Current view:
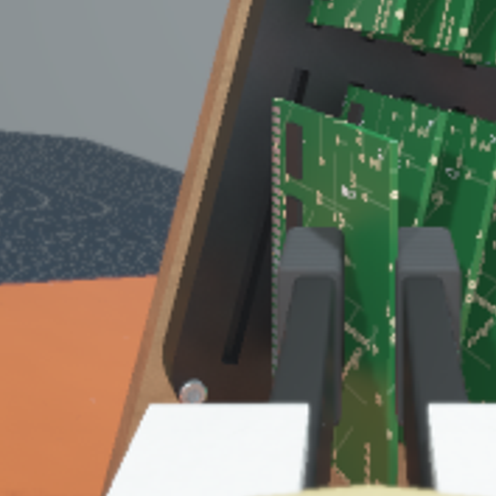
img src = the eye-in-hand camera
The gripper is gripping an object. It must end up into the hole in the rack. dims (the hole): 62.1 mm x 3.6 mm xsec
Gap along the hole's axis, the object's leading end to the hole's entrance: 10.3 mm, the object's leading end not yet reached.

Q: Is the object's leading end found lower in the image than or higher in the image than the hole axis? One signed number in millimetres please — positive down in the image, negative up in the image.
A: +4.6
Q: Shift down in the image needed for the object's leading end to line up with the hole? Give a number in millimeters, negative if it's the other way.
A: -4.6
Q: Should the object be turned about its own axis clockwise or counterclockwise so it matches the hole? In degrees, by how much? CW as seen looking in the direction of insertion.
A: 15 degrees clockwise
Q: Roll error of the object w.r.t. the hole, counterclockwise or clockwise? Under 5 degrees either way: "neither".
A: counterclockwise
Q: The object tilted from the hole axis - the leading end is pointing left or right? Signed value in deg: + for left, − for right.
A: +5
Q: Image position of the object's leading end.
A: [276, 248]
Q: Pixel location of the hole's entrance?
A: [266, 214]
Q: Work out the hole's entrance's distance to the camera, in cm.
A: 23.0 cm
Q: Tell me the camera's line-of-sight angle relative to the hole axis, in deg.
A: 19
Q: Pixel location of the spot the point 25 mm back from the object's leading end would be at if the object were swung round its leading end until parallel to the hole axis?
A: [313, 282]
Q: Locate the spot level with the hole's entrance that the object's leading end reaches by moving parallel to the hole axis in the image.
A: [263, 236]
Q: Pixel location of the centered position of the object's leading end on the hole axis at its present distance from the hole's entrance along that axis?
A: [279, 225]
